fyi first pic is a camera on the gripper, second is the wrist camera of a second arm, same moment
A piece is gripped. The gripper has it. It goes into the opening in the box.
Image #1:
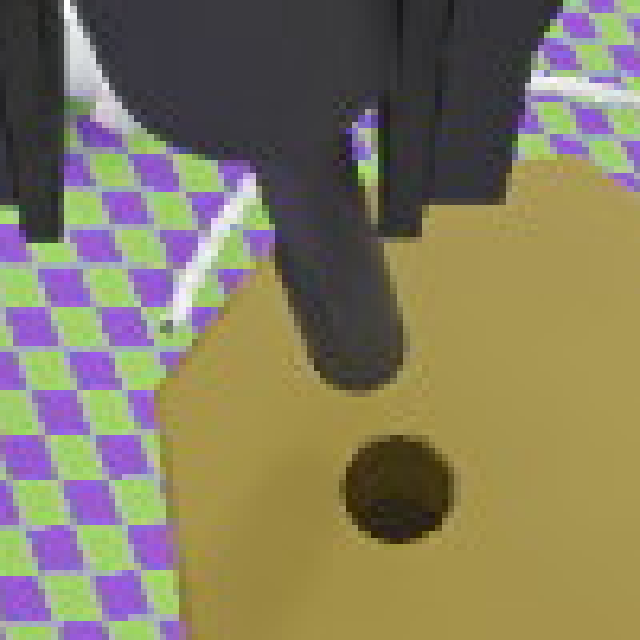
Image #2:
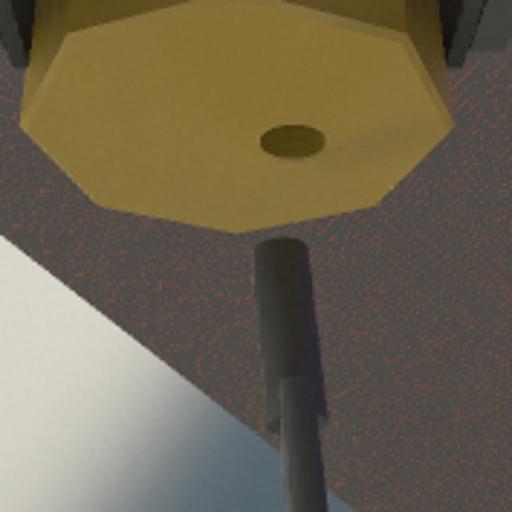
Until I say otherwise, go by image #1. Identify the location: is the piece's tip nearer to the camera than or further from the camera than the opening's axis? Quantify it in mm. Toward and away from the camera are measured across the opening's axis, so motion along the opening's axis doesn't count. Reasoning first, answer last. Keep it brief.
Image #1: tip at (358, 347), opening at (397, 488)
Image #2: tip at (279, 249), opening at (292, 144)
Let g be the gap along the axis, d the offset away from image #1's camera, and s the offset to the right in image #1
s ≈ -2.4 mm
In image #1 it looks 9.0 mm out along the axis: 0.25 g + 0.97 d + 0.02 s = 9.0
In image #2 it looks 11.6 mm out along the axis: 0.85 g + 0.44 d - 0.29 s = 11.6
Solving: g = 9.2 mm, d = 6.9 mm
Answer: 6.9 mm further

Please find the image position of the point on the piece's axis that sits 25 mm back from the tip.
(317, 220)

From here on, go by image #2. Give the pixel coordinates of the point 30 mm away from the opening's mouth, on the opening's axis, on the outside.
(300, 408)

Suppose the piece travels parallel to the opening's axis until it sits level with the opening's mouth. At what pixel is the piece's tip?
(278, 178)

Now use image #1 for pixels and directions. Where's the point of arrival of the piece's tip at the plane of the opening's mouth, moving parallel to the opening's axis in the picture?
(359, 387)
